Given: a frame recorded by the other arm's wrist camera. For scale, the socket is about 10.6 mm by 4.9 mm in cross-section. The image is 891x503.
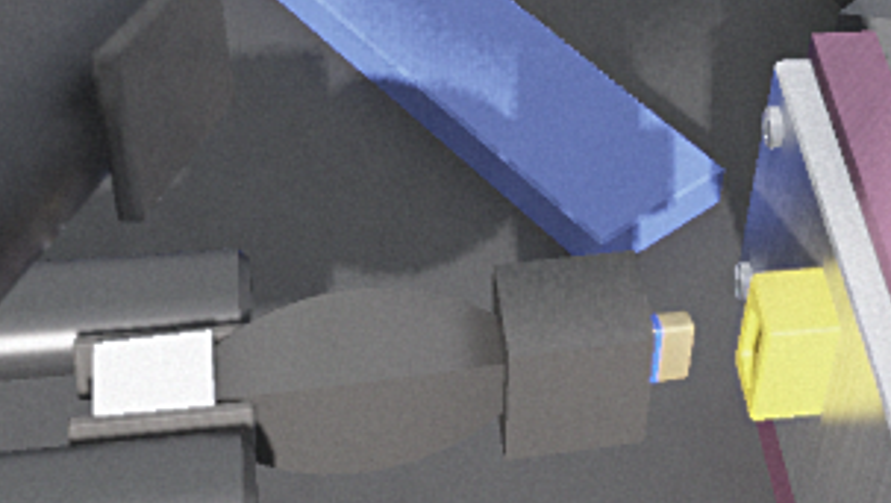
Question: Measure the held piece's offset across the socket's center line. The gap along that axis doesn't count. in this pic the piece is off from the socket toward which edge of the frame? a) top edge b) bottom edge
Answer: a

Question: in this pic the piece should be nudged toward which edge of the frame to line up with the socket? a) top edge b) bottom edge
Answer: b

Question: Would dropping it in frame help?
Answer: Yes

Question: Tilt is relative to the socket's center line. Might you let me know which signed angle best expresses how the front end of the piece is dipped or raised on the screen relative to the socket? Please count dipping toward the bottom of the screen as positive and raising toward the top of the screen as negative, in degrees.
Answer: -2°

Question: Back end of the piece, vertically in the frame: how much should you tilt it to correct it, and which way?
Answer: 2°, up

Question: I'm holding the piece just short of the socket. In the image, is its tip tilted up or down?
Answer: Up

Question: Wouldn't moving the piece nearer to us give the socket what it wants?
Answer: Yes

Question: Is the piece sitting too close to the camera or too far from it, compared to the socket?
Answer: Too far

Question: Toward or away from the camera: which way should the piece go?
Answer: Toward the camera
